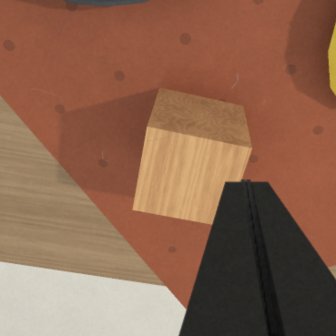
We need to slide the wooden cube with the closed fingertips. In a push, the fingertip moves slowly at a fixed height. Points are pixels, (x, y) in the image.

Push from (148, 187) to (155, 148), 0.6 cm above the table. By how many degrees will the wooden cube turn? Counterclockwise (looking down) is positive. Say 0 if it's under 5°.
-23
